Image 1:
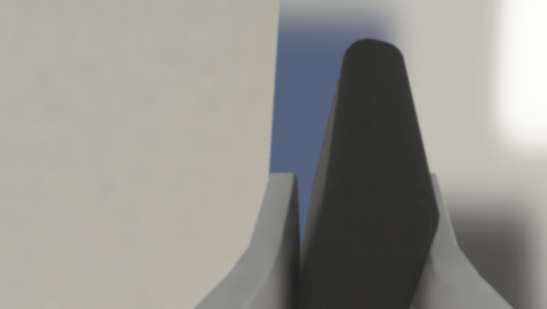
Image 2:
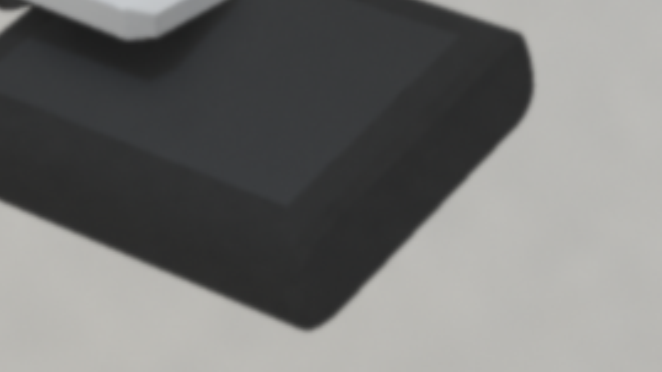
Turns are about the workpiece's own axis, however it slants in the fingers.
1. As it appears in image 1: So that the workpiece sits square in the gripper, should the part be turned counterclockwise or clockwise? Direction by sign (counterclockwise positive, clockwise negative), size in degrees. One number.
13.1
